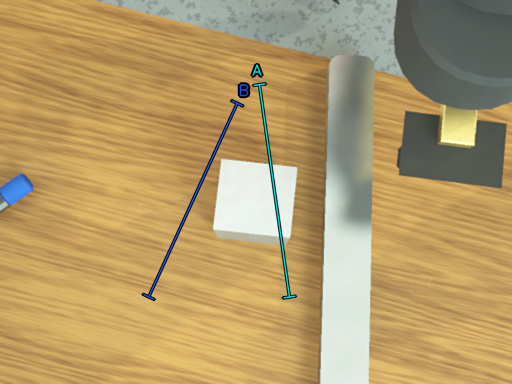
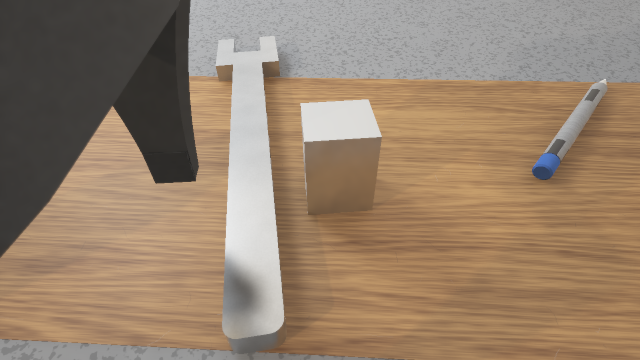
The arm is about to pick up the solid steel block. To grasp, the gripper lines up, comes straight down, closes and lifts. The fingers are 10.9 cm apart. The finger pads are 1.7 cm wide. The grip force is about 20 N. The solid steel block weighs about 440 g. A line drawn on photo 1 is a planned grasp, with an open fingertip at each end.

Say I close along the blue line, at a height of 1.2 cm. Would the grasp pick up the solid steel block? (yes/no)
no
